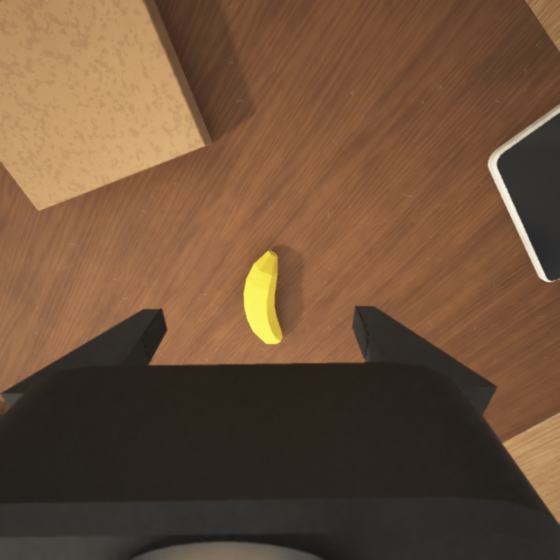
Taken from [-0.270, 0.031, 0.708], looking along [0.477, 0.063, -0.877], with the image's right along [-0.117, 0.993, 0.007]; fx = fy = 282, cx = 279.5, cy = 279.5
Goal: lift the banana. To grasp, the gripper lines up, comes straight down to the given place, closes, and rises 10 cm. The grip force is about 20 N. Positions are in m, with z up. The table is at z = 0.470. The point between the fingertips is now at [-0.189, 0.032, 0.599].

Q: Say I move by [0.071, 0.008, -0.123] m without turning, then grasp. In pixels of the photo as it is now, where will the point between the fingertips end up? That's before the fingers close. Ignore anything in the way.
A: [268, 301]

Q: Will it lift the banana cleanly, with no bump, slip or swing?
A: Yes.

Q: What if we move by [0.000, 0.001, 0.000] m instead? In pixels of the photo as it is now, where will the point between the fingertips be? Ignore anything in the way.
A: [261, 318]

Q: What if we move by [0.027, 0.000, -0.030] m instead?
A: [258, 324]
